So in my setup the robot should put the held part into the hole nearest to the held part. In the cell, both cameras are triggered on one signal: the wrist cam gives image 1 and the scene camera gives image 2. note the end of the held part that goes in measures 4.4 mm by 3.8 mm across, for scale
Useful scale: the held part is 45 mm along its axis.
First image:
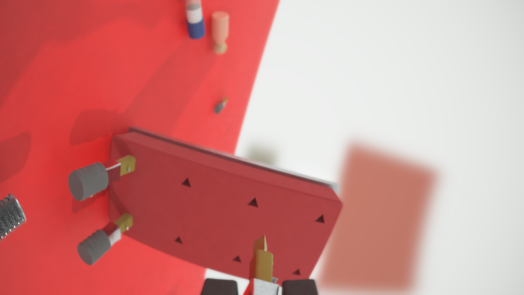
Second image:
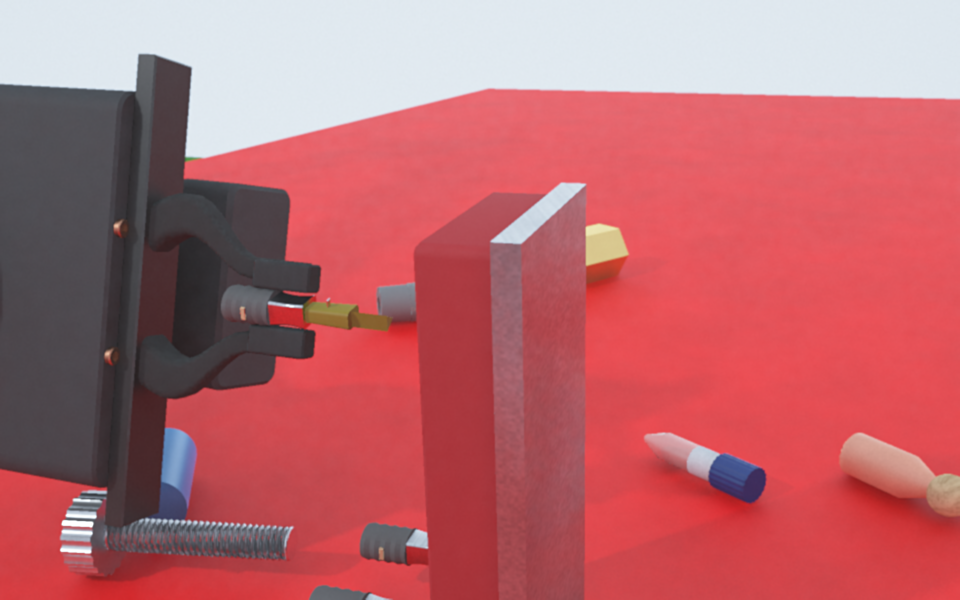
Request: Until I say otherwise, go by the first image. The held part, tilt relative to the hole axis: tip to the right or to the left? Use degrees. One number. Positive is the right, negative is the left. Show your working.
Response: Tip at x=261, y=240
20 mm back along its center line: x=260, y=286
If it were straight, that would be at x=256, y=285
The difference has a component of 3.4 px to the right
At about 4.25 px/mm, that's 3.4 / 4.25 = 0.8 mm
Its back end leans asin(0.8 / 20) = 2° that way, so its tip points to the left
Answer: -2
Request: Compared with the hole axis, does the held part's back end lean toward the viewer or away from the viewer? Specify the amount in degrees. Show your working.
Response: Tip at x=261, y=240
20 mm back along its center line: x=260, y=286
If it were straight, that would be at x=256, y=285
The difference has a component of 0.2 px away from the viewer
At about 2.79 px/mm, that's 0.2 / 2.79 = 0.1 mm
Its back end leans asin(0.1 / 20) = 0° that way
Answer: 0°
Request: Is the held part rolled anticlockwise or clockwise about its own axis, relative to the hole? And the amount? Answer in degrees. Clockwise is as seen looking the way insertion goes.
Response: clockwise, 6°
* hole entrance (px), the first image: x=253, y=203
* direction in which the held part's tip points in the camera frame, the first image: [0.02, -0.18, 0.98]
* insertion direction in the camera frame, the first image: [0.06, -0.17, 0.98]
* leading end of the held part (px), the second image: x=389, y=321
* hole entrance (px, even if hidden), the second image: x=484, y=348
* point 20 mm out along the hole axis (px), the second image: x=409, y=341
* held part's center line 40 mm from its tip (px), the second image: x=249, y=304
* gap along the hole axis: 25.0 mm
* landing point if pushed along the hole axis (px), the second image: x=483, y=329
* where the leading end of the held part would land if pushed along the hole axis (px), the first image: x=265, y=207
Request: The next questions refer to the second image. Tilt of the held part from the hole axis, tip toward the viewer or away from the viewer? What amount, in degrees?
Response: away, 1°
